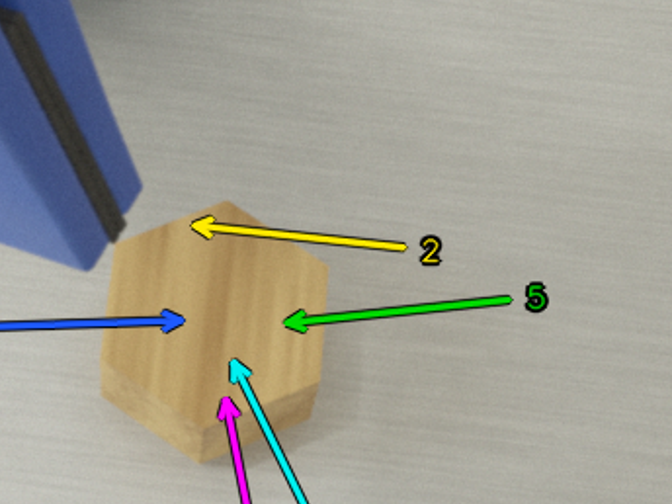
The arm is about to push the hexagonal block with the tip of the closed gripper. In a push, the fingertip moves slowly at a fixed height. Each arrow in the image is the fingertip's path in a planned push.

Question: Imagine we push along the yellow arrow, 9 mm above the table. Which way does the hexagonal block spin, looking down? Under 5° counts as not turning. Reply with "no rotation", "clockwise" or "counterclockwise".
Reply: counterclockwise
